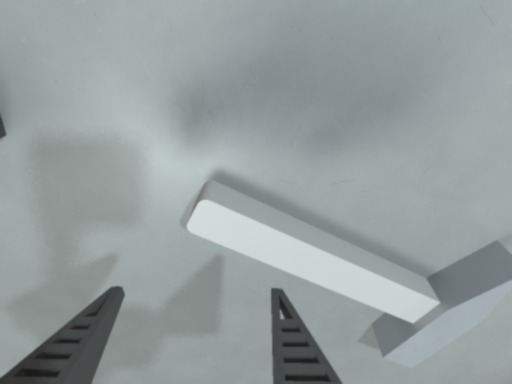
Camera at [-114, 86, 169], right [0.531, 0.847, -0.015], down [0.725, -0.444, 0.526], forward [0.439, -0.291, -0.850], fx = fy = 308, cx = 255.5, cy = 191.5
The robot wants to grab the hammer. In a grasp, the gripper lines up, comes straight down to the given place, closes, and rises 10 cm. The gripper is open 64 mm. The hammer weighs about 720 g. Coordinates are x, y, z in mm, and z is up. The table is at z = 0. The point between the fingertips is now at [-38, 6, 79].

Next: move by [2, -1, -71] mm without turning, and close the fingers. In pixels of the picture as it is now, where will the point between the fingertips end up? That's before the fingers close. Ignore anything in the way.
[218, 204]

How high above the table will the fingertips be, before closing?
7 mm

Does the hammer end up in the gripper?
No.

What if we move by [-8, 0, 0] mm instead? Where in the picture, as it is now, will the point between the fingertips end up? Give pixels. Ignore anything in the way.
[186, 281]

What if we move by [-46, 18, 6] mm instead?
[152, 208]

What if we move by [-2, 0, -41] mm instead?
[208, 229]

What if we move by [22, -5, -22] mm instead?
[221, 285]

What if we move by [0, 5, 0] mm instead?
[207, 287]

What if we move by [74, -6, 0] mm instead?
[271, 374]

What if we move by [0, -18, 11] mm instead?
[158, 326]
